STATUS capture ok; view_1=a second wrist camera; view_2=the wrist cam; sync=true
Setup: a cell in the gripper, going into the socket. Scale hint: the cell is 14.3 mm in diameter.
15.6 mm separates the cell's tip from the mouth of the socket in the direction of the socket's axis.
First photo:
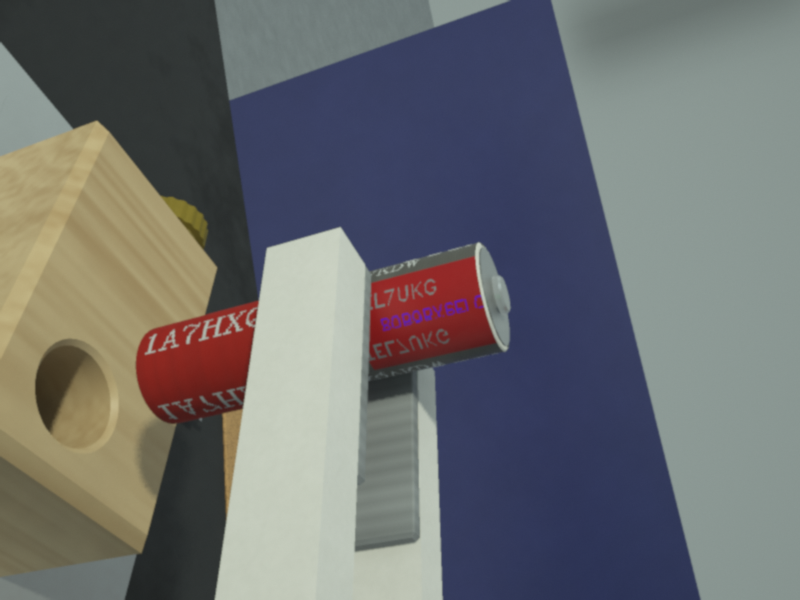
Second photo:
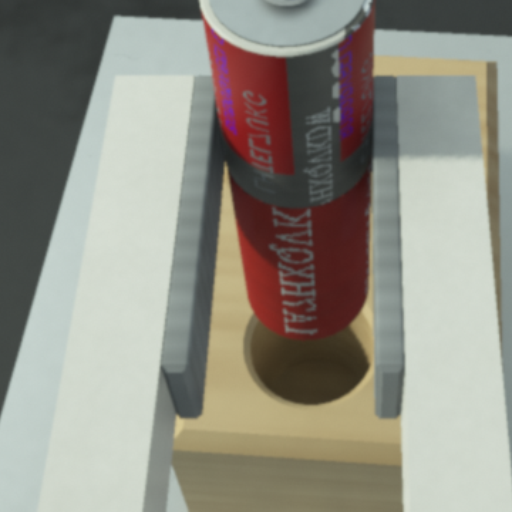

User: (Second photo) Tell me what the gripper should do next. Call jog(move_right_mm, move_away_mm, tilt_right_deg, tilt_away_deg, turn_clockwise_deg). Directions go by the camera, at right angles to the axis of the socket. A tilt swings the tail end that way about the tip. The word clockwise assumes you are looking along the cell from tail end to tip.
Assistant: jog(0.0, 0.3, 0, 0, 0)
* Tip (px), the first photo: (165, 375)
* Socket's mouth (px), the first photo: (79, 395)
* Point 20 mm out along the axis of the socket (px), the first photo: (191, 367)
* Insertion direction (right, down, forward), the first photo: [-0.93, 0.23, 0.29]
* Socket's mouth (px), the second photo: (312, 342)
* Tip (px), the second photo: (308, 285)
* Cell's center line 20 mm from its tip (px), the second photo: (301, 190)
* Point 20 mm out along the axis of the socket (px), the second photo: (306, 264)
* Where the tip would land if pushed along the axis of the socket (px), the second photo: (312, 344)
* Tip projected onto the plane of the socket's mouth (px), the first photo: (79, 396)
